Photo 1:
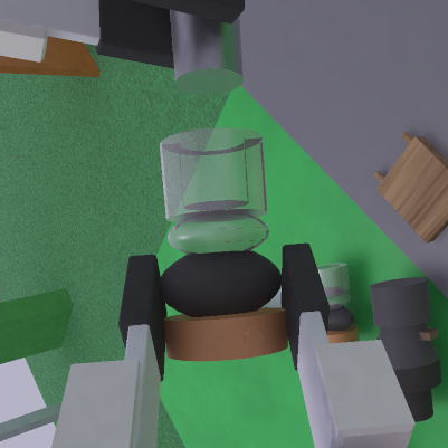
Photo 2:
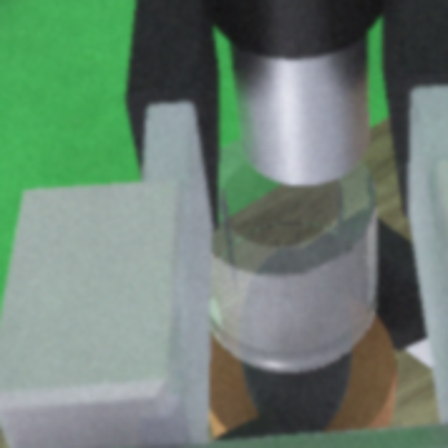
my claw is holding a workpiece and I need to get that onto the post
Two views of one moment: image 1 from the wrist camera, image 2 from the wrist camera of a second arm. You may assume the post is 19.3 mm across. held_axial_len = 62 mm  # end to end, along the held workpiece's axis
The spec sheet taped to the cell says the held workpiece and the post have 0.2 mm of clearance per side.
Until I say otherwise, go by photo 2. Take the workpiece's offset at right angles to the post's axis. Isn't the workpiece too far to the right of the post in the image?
No
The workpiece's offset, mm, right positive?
-4 mm
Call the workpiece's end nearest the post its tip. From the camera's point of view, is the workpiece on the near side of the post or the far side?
The far side.
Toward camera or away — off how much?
1 mm away from the camera.
